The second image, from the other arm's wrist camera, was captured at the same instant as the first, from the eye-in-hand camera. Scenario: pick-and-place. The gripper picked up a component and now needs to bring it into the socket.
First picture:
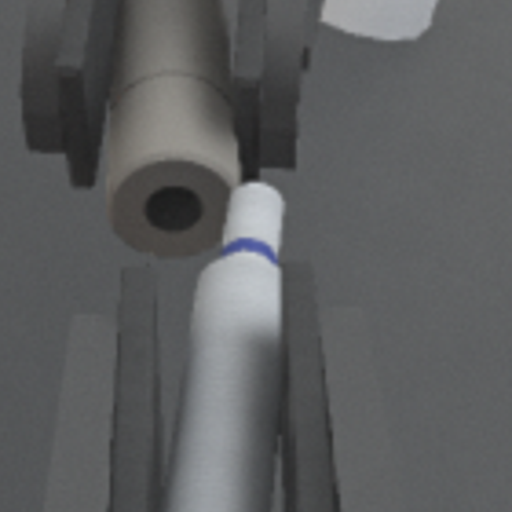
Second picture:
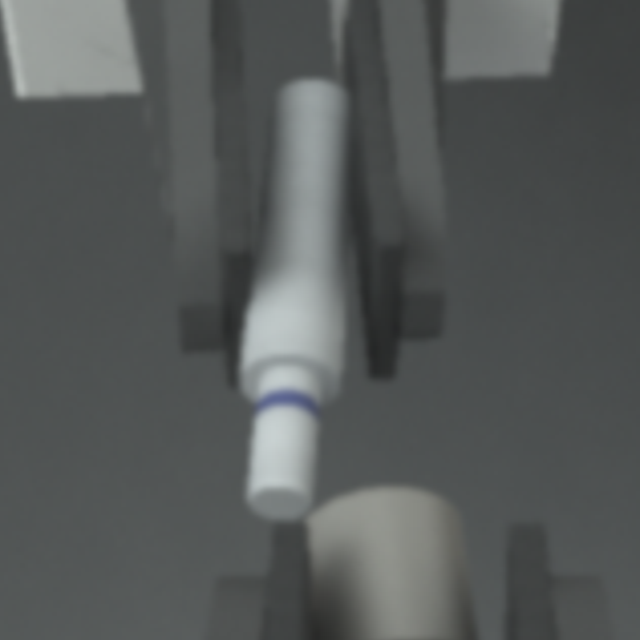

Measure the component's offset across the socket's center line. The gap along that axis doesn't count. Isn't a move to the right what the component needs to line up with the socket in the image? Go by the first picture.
No
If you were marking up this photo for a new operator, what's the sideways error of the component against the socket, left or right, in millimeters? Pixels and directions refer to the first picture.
Right, 5.7 mm
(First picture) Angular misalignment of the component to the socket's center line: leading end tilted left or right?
right
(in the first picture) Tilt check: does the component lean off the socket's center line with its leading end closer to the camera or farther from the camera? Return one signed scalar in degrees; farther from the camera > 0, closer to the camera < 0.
-2
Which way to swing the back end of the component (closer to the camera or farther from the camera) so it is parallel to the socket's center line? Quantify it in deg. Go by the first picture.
2° closer
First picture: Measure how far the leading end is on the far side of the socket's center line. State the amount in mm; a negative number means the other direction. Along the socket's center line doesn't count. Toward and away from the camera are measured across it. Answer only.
-1.2
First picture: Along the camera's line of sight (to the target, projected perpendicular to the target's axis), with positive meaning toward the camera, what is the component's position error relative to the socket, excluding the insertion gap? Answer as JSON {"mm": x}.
{"mm": 1.2}
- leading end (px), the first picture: (256, 203)
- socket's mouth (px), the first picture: (173, 209)
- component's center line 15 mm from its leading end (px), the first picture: (234, 371)
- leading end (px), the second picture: (279, 503)
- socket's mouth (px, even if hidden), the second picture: (379, 525)
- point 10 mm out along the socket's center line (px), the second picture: (362, 380)
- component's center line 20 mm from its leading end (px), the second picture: (303, 237)
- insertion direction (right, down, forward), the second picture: [0.12, 0.72, -0.68]
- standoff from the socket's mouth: 1.2 mm
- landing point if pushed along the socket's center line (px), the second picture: (280, 522)
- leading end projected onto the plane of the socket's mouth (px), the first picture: (255, 191)
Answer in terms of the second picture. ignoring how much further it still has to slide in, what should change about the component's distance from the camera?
make it farther
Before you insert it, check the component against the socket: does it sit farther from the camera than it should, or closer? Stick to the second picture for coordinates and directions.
Closer
